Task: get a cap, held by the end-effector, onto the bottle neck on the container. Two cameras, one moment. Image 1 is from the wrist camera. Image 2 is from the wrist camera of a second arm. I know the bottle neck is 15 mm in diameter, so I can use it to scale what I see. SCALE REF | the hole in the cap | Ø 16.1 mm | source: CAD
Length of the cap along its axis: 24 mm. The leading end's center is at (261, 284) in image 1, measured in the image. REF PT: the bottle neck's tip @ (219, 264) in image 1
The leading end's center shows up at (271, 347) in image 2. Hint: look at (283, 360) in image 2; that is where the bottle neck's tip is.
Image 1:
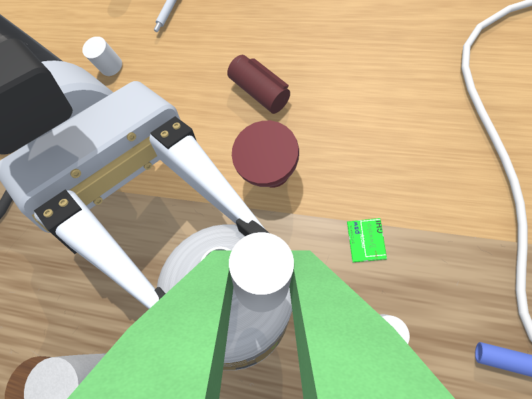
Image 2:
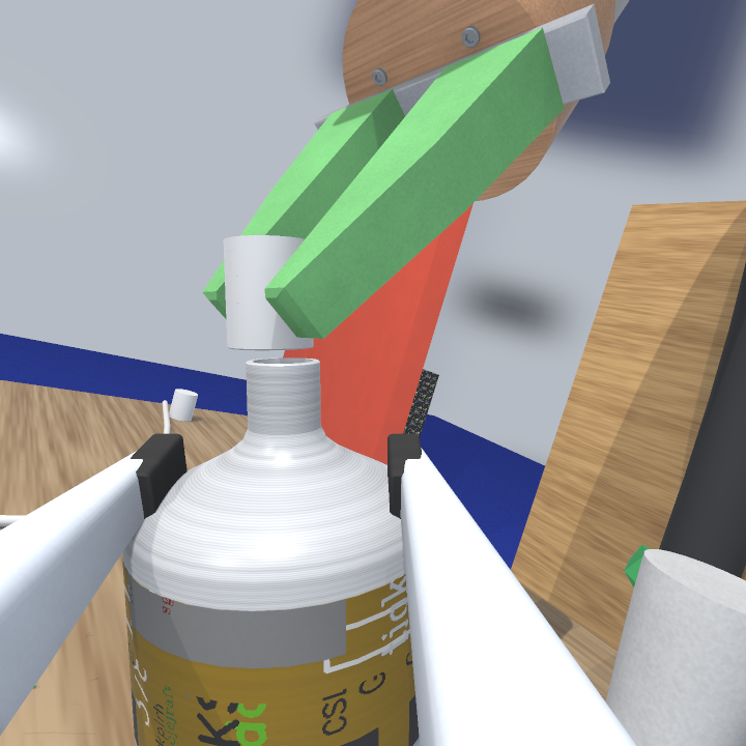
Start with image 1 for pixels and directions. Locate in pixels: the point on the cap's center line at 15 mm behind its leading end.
(261, 271)
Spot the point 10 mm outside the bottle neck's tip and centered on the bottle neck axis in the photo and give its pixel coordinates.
(216, 255)
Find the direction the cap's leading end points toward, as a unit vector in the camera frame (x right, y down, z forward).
[-0.01, 0.48, 0.88]
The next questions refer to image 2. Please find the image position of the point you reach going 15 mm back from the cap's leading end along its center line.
(269, 283)
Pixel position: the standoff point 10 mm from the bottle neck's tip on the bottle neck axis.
(282, 311)
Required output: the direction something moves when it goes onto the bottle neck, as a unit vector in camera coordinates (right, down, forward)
[0.00, 0.99, 0.13]
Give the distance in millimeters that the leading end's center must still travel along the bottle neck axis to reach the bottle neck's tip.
1.6 mm
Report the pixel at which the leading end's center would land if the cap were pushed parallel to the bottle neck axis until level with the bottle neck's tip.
(271, 354)
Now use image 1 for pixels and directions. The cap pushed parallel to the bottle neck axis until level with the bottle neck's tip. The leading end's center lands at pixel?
(261, 285)
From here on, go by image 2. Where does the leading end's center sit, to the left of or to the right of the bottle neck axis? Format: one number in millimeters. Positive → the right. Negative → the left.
-2.6
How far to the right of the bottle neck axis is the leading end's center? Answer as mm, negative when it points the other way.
-2.6
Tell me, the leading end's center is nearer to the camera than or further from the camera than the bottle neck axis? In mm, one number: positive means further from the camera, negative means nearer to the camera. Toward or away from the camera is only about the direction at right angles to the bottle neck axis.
17.8
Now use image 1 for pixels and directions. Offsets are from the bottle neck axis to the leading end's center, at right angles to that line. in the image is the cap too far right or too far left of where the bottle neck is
too far right
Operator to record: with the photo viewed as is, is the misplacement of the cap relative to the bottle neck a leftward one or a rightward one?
Rightward
